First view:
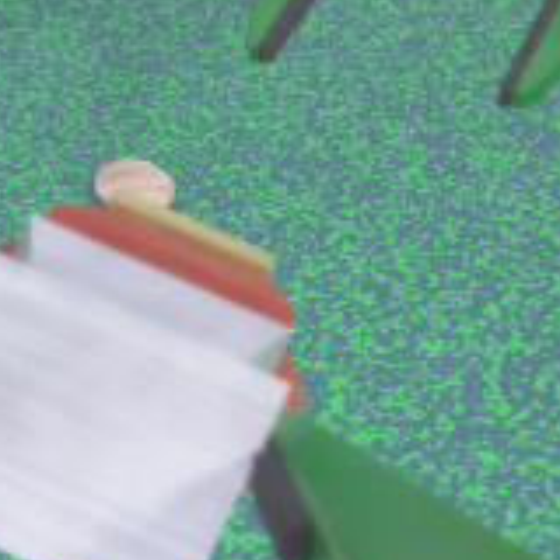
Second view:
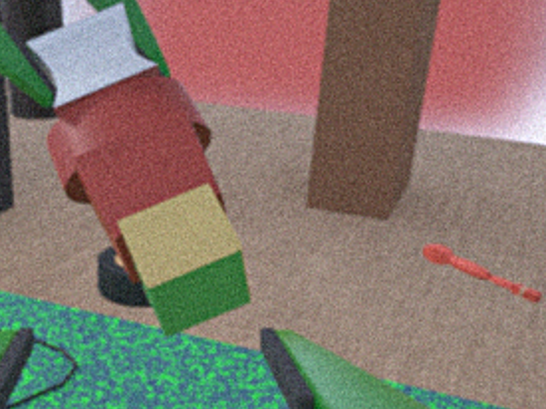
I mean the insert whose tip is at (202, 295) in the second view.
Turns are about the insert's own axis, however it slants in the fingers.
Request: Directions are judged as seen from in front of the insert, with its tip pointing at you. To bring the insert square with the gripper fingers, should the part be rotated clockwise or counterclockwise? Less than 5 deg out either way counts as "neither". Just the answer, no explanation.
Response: Clockwise
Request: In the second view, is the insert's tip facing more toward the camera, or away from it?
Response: Toward
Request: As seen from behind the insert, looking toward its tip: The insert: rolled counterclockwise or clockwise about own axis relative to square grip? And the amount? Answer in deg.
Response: Clockwise, 23.1 deg
